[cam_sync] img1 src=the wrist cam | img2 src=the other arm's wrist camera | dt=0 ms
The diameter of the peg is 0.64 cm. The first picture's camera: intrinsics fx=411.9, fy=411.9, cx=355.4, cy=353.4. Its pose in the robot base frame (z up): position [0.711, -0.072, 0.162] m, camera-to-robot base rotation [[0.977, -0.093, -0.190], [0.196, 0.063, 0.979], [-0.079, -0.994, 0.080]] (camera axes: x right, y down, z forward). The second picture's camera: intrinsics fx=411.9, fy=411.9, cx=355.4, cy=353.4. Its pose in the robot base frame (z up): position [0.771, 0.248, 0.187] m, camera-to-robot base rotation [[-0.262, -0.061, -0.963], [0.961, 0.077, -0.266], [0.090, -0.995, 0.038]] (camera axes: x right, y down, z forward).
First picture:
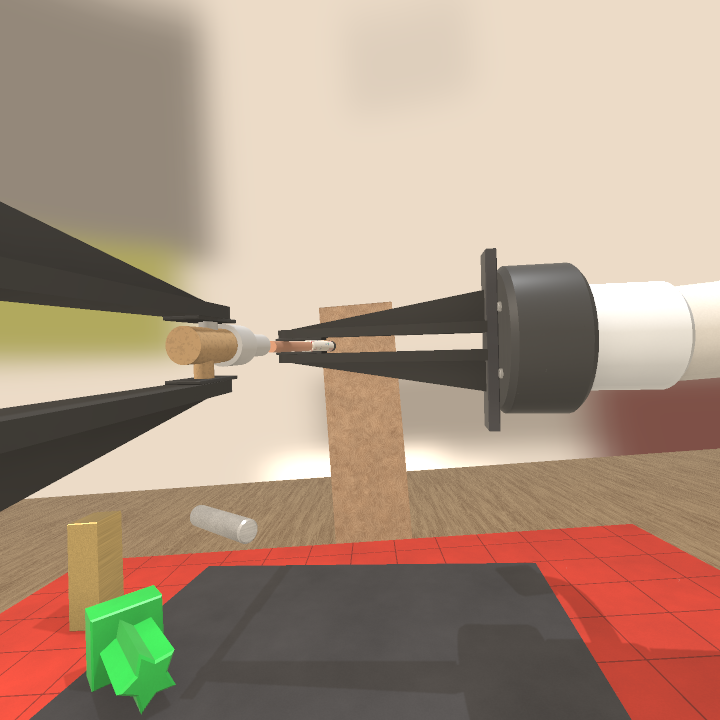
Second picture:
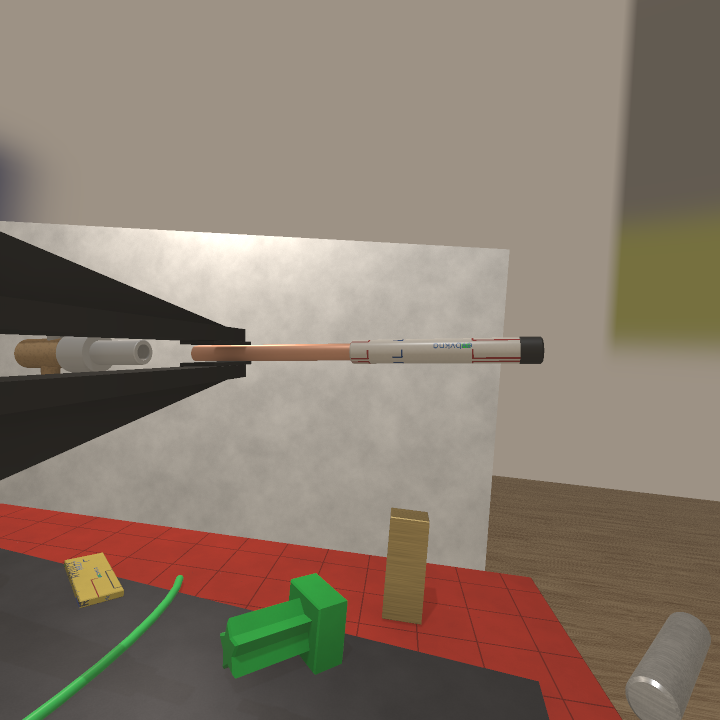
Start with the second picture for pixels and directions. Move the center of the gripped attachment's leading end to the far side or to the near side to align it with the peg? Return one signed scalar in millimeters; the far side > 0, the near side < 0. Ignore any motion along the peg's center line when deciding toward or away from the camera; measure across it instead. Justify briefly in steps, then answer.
The second picture: leading end at [143, 352], peg at [196, 353]
The first picture: leading end at [260, 345], peg at [270, 346]
Let g be the gap along the axis, d the offset away from the second picture's camera, and s the offset downward in the second picture
s ≈ -0.7 mm
In the second picture it looks 20.5 mm out along the axis: 0.8 g - 0.59 d = 20.5
In the first picture it looks 4.9 mm out along the axis: 0.38 g + 0.92 d - 0.01 s = 4.9
Solving: g = 22.6 mm, d = -4.0 mm
Answer: 4.0
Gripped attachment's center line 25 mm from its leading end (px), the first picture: [236, 345]
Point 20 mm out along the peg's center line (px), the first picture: [255, 347]
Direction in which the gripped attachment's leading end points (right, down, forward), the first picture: [0.19, -0.02, 0.98]
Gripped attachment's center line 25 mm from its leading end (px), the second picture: [96, 352]
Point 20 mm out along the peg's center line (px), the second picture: [155, 353]
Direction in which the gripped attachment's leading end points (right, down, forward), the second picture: [0.97, -0.01, -0.26]
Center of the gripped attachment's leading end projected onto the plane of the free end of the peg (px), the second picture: [189, 351]
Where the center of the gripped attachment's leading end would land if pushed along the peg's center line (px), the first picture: [277, 345]

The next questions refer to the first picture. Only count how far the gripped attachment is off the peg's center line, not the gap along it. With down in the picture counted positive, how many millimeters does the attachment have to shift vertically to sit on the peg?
0.8 mm
